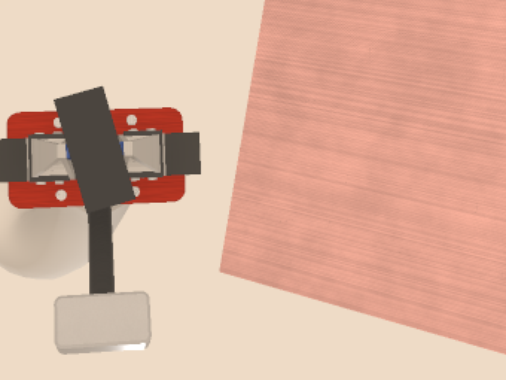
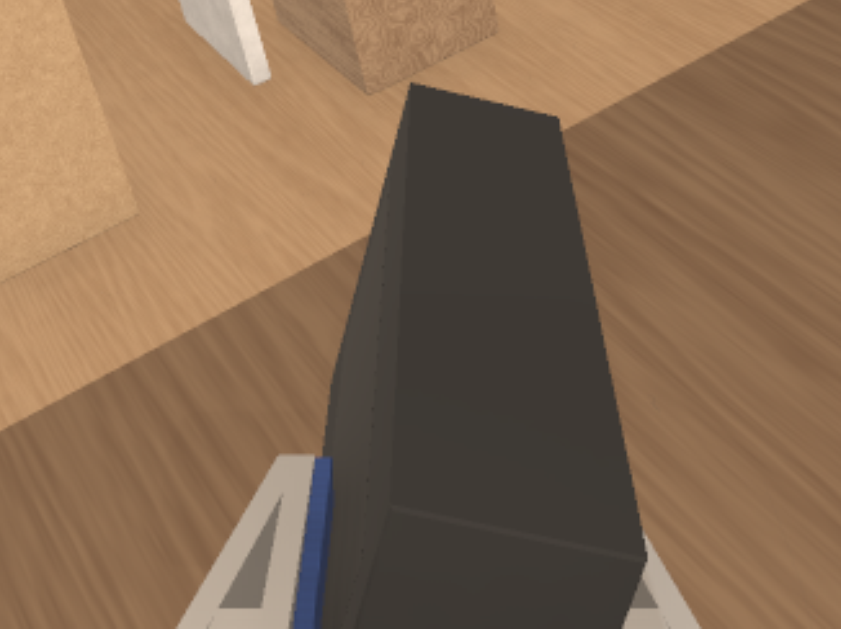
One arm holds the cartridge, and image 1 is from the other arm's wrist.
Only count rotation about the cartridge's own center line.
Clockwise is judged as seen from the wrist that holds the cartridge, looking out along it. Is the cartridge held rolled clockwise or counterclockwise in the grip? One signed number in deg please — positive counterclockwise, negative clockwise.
-14

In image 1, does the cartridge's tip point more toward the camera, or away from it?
Toward
